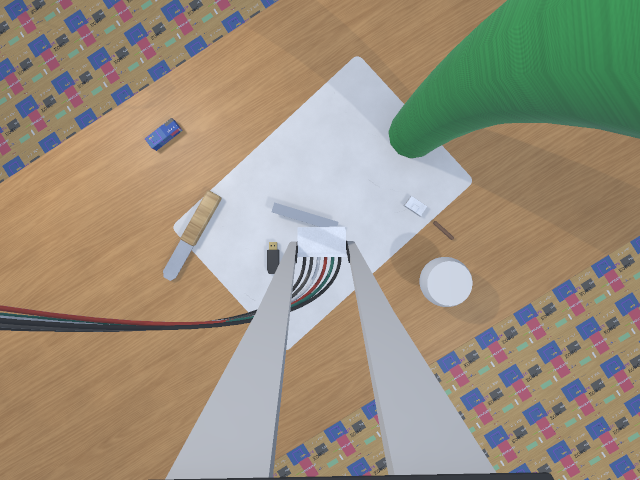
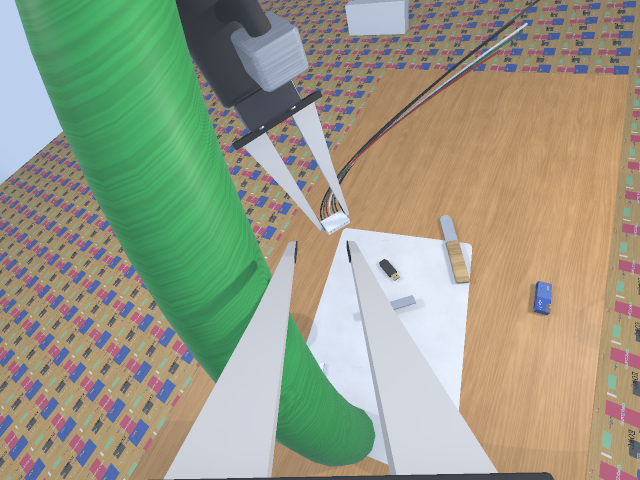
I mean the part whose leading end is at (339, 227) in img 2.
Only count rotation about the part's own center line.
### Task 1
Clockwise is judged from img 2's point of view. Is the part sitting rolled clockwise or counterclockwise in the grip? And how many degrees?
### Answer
6° clockwise
